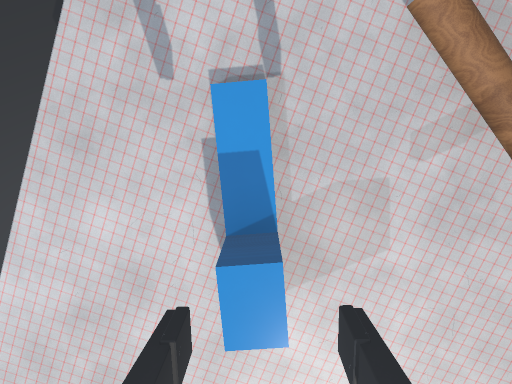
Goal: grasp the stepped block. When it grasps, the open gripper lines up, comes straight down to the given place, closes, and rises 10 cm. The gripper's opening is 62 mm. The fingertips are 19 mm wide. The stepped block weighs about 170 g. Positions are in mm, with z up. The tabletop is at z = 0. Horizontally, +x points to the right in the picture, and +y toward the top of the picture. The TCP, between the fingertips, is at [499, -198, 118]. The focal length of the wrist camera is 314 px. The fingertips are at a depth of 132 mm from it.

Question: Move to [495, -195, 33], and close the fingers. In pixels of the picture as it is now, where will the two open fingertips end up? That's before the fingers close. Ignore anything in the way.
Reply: [213, 249] and [303, 248]

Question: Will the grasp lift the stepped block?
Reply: Yes

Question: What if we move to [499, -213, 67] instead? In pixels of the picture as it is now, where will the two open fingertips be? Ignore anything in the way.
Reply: [211, 298] and [316, 297]

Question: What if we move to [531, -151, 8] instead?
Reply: [265, 181] and [350, 179]

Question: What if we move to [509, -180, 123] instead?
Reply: [212, 296] and [370, 294]

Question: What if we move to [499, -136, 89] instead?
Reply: [199, 175] and [330, 173]

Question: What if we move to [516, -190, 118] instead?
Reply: [231, 312] and [381, 311]
